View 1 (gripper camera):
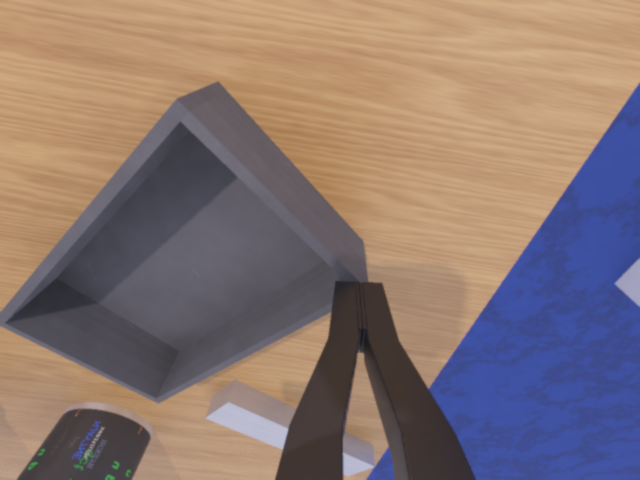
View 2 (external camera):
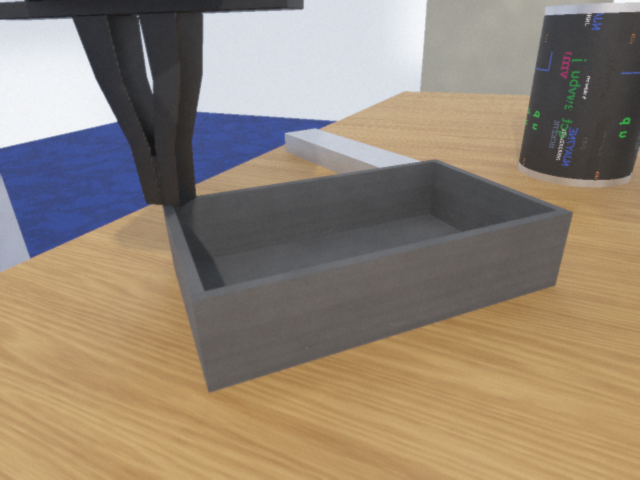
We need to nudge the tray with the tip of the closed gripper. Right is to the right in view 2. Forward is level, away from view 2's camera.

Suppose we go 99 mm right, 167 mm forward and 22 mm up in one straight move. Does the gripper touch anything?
No
